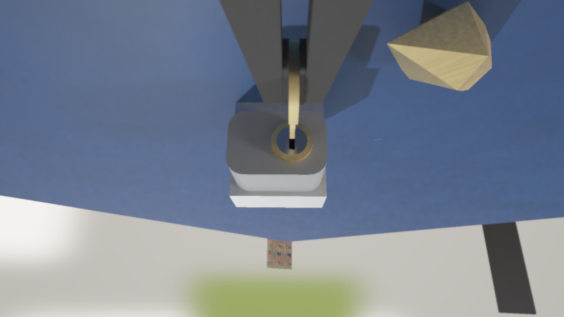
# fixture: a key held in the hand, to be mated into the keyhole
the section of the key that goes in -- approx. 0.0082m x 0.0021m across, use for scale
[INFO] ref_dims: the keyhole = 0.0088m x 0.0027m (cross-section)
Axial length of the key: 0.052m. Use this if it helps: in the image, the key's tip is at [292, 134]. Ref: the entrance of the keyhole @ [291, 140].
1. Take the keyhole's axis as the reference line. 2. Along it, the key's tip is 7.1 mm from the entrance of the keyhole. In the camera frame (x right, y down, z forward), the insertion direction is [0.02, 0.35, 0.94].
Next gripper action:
It's lined up and straight, so push it straight in.
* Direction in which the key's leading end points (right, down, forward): [0.02, 0.35, 0.94]
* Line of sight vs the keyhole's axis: 23 degrees
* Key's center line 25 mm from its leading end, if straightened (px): [292, 106]
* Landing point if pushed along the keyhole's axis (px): [291, 140]
